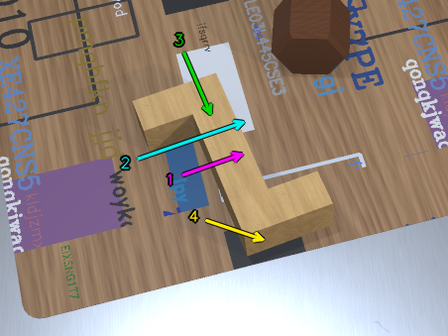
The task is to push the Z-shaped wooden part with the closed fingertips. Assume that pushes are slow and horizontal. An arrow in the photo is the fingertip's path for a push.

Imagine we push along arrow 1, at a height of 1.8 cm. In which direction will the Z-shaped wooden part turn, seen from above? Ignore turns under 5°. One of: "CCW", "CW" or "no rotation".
no rotation
